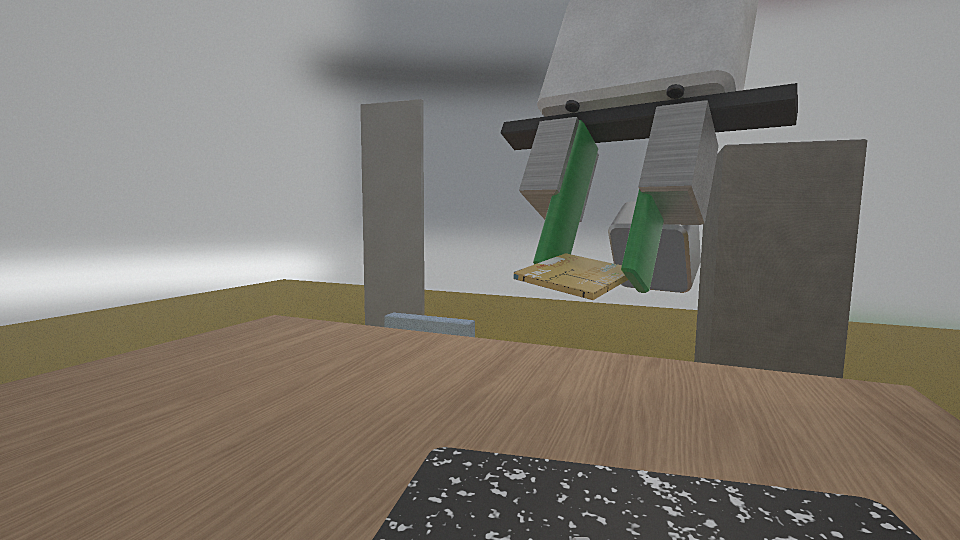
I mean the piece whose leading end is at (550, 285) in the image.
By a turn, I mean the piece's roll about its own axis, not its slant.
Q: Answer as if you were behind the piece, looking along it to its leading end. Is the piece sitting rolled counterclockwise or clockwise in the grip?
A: counterclockwise
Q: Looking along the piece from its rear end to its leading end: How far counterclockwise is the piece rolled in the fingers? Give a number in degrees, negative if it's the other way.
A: 8.0
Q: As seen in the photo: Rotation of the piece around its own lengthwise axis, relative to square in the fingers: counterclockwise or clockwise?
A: clockwise
